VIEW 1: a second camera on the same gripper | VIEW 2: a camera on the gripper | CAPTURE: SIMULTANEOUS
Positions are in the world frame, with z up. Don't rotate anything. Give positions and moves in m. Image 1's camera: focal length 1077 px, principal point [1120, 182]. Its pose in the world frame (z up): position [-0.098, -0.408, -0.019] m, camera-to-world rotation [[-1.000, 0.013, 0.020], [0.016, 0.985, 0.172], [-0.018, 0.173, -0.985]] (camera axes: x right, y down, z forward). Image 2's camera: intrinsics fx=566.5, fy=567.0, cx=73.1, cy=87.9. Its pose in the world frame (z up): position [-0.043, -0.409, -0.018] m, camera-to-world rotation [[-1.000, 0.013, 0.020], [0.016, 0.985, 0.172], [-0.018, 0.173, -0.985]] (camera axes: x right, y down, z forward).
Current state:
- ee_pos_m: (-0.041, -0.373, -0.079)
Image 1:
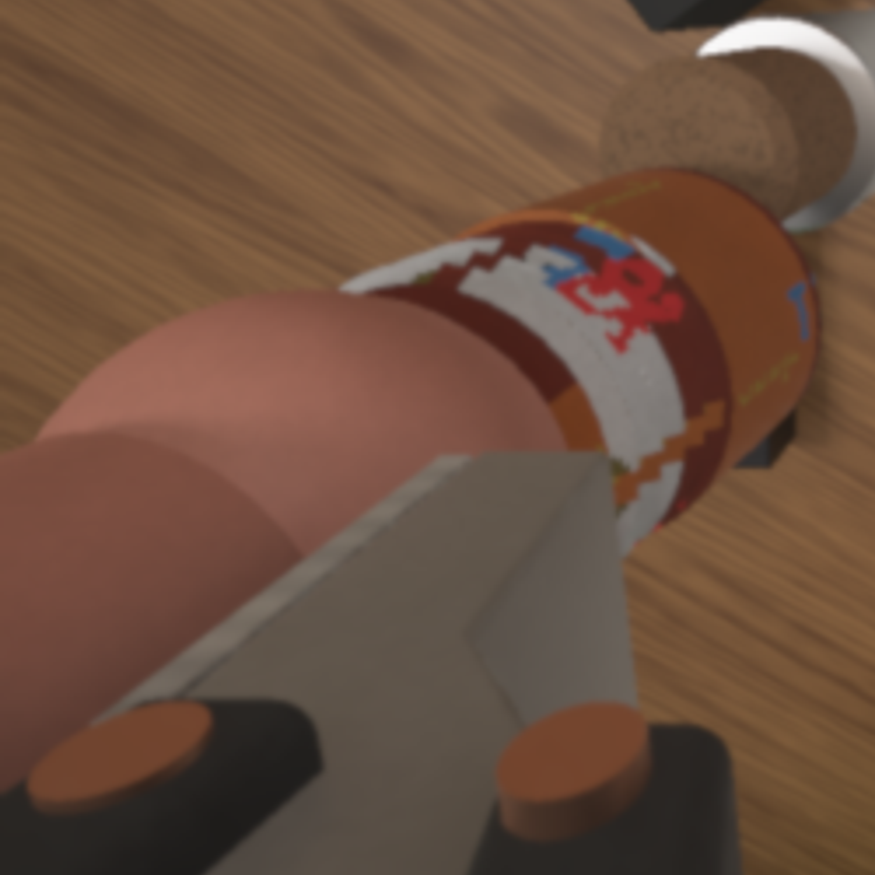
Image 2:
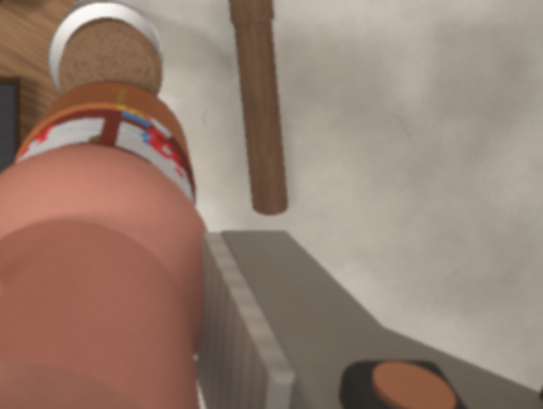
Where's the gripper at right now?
(-0.041, -0.373, -0.079)
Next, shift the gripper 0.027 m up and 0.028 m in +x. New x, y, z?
(-0.013, -0.373, -0.052)
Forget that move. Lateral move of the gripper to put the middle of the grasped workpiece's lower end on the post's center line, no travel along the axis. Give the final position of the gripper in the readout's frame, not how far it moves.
(-0.042, -0.389, -0.079)
